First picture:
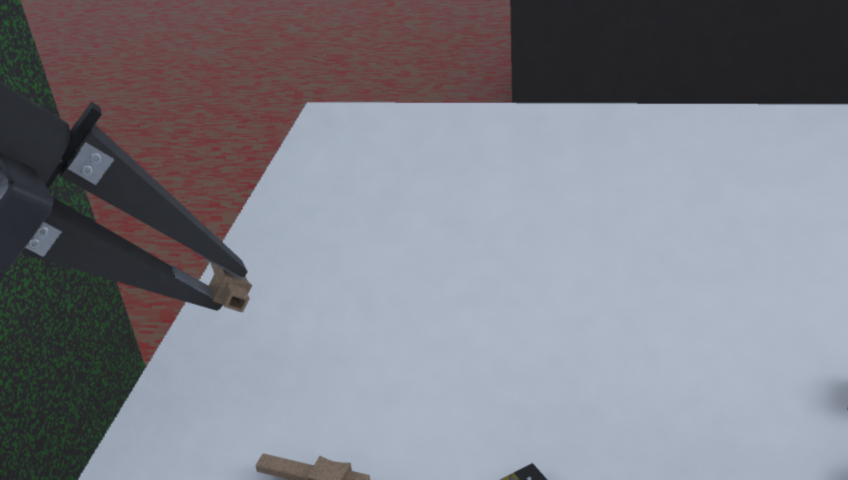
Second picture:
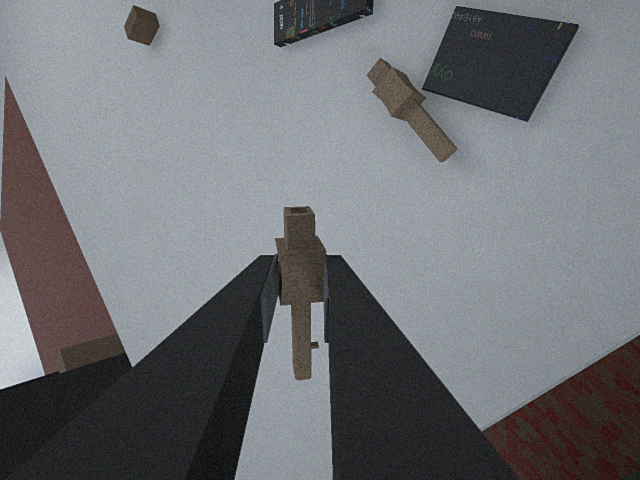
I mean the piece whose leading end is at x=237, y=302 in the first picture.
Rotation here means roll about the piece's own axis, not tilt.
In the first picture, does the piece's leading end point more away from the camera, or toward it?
Toward
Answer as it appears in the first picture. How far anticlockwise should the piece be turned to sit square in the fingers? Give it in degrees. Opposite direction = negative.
-11
